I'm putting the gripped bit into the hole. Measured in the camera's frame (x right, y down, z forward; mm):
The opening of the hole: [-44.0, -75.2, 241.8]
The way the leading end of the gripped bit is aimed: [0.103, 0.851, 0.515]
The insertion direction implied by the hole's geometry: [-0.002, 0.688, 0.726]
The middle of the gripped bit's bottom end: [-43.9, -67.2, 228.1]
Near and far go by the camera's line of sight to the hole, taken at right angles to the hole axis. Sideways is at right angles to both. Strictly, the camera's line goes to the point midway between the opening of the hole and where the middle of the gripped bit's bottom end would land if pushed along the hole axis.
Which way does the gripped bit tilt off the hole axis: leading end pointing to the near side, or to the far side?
Near side
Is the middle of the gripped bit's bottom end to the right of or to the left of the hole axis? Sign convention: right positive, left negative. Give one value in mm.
-3.0
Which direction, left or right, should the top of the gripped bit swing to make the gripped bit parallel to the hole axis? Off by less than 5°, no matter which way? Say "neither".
neither
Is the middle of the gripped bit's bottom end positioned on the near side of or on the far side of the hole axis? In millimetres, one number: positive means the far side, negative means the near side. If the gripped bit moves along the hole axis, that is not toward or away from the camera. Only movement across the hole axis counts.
-15.0
